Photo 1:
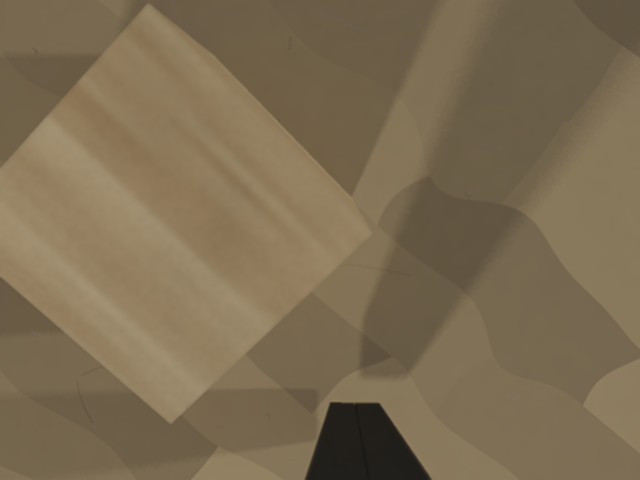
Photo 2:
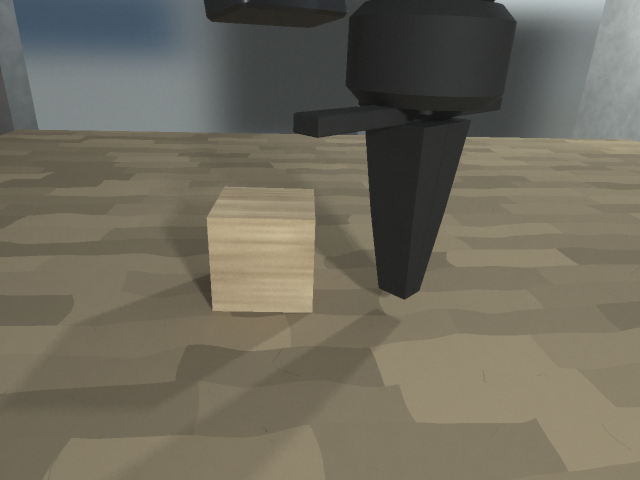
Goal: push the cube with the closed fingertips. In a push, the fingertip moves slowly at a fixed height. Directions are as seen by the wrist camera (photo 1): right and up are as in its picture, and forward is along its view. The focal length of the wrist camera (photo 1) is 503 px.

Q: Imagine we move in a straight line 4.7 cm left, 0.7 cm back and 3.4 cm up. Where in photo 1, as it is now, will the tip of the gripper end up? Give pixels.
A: [139, 281]

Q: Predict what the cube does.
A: It slides, and turns clockwise by about 50° (seen from above).

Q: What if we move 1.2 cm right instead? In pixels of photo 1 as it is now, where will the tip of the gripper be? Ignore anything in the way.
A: [405, 427]

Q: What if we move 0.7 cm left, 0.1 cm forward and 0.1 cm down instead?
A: [321, 429]

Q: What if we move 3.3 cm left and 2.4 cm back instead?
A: [183, 476]

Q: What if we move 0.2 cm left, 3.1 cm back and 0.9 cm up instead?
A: [354, 445]

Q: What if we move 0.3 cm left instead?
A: [339, 427]
